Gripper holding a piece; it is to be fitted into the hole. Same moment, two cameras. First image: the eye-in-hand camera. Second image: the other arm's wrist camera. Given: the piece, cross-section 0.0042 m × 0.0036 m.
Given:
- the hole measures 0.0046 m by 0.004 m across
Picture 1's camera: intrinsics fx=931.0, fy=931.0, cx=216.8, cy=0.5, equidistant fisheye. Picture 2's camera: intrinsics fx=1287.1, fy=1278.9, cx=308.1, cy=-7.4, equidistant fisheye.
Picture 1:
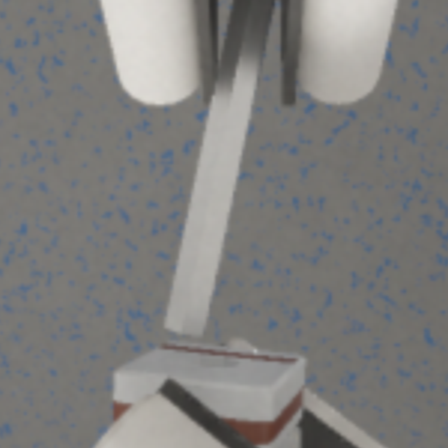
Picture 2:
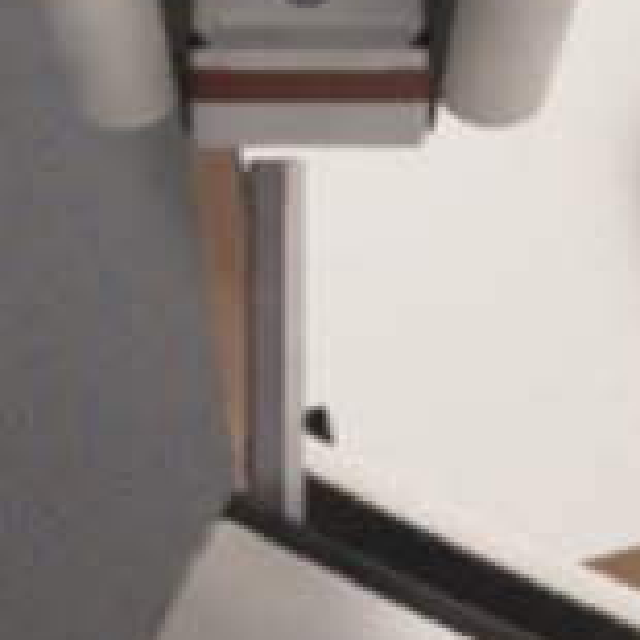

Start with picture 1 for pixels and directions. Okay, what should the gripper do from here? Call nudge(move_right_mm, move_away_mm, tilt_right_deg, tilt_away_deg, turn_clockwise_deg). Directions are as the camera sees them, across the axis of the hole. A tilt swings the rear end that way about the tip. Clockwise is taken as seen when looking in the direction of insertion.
nudge(2.9, -3.3, -9, 2, 9)
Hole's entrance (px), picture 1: (215, 362)
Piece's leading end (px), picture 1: (184, 332)
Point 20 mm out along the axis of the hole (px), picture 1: (228, 140)
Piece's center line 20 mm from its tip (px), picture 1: (229, 121)
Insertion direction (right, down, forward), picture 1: [-0.06, 0.99, -0.16]
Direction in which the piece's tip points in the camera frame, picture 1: [-0.20, 0.97, -0.12]
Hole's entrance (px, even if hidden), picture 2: (308, 136)
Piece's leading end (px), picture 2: (275, 159)
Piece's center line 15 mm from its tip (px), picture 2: (274, 374)
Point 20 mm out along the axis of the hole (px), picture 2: (308, 425)
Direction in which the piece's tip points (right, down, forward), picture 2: [0.00, -0.99, 0.16]
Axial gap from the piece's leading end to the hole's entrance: 2 mm
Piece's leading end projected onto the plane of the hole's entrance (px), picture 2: (275, 130)
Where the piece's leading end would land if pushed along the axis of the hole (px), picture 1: (183, 352)
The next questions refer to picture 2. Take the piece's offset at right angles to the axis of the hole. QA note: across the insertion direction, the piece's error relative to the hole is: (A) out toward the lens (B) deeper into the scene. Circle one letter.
B
